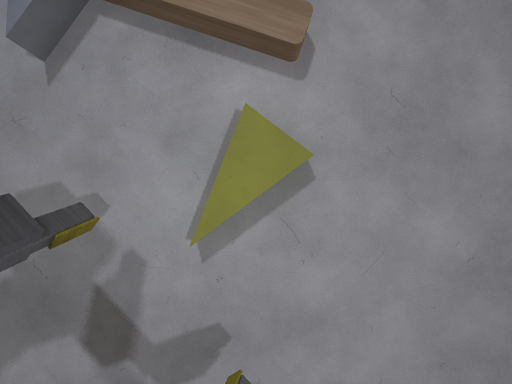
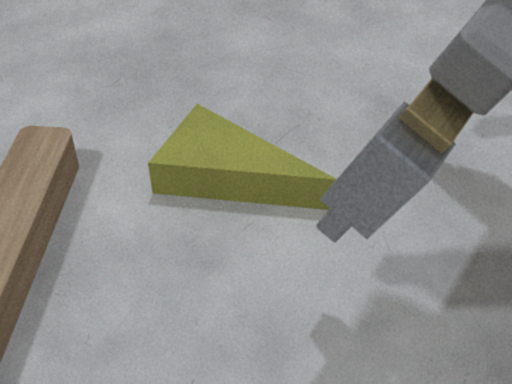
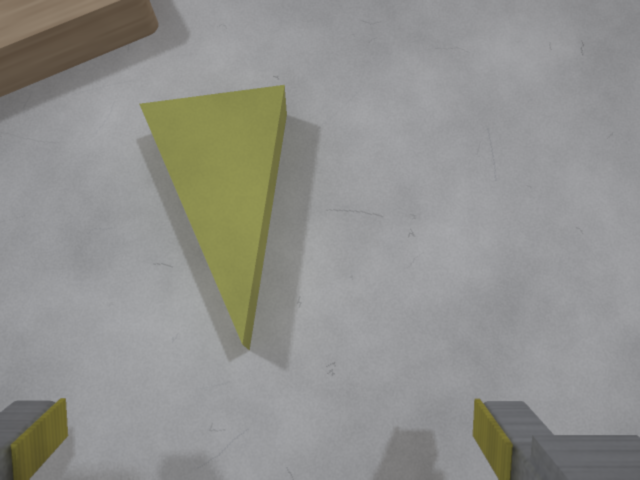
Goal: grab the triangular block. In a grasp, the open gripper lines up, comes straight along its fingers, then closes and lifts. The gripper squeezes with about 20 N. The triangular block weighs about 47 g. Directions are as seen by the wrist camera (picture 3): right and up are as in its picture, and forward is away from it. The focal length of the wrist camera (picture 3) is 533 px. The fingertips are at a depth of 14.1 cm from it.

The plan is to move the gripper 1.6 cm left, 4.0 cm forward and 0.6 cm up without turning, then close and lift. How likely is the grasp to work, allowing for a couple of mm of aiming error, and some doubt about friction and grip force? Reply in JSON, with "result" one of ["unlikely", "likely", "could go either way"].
{"result": "could go either way"}

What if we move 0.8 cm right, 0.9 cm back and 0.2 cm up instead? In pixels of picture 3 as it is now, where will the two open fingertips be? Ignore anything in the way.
(83, 419) and (517, 419)

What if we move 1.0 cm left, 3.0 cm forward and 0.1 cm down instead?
(79, 389) and (413, 390)

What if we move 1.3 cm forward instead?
(88, 402) and (460, 402)

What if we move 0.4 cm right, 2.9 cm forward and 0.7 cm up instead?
(123, 362) and (458, 363)

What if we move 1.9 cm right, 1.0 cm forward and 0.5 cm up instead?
(153, 386) and (531, 386)
